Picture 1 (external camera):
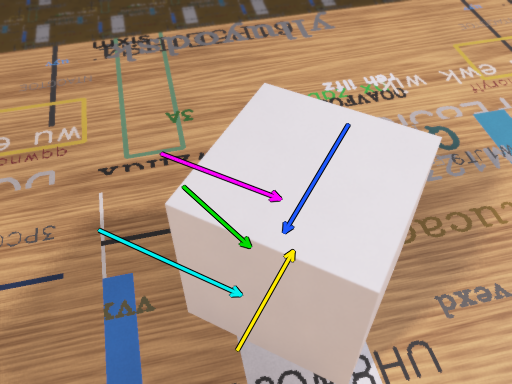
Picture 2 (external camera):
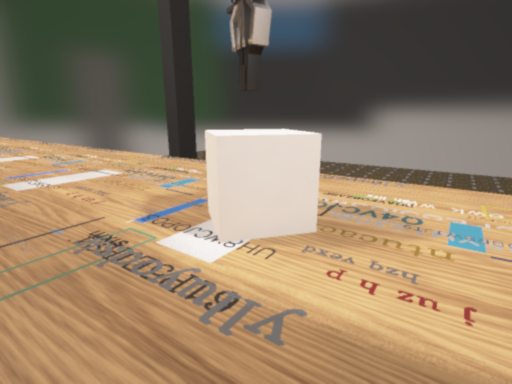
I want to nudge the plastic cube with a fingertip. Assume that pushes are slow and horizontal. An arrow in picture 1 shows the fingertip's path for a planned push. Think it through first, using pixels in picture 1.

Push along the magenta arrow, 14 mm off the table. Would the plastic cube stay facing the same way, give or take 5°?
Center of mass: (304, 231)
Path: (161, 153) to (279, 198)
Looking along the push, its line passes 22 mm left of the center of mass.
Pushing on the left turns it clockwise.
Answer: No.
